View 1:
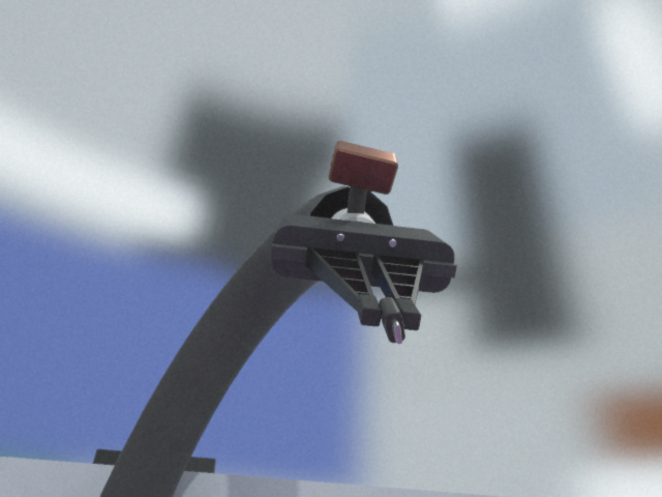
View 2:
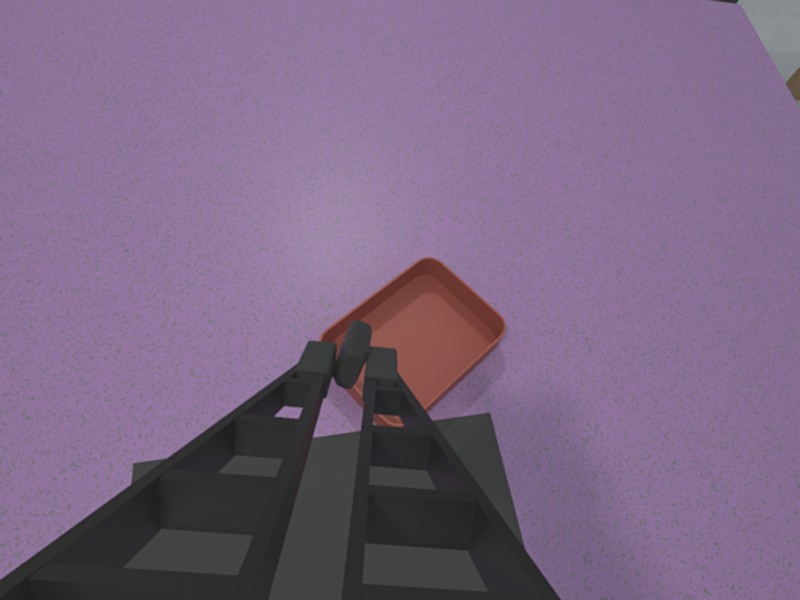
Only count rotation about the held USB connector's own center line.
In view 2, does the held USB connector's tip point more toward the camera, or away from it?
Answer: away
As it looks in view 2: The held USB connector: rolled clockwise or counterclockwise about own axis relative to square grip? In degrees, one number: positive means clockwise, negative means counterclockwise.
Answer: 17
